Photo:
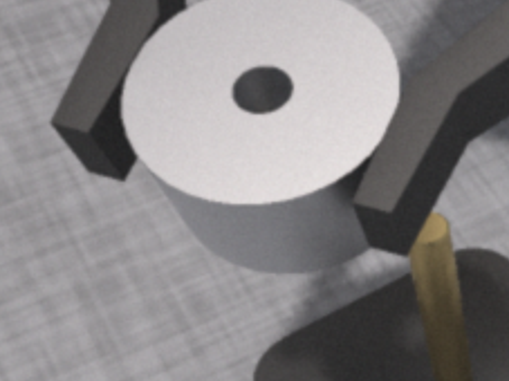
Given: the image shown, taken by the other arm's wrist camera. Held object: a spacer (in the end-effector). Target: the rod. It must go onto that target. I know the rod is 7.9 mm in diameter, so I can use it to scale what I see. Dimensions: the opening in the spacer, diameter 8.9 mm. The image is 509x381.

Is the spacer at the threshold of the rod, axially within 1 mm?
No
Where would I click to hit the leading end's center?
(299, 169)
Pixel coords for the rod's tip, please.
(426, 226)
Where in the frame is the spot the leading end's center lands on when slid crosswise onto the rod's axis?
(421, 200)
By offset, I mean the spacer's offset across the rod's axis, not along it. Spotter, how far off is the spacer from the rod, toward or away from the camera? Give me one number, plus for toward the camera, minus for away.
-11 mm
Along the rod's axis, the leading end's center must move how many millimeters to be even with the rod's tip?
6 mm
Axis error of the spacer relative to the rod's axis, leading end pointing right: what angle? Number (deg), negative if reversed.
4
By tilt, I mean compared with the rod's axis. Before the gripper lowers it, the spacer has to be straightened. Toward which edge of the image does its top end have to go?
Right
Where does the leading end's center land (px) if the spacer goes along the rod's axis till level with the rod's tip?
(308, 196)
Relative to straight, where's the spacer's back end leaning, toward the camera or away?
It's leaning toward the camera.
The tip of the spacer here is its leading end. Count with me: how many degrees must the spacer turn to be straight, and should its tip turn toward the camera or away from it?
7 degrees, toward the camera.
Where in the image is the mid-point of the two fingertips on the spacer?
(233, 191)
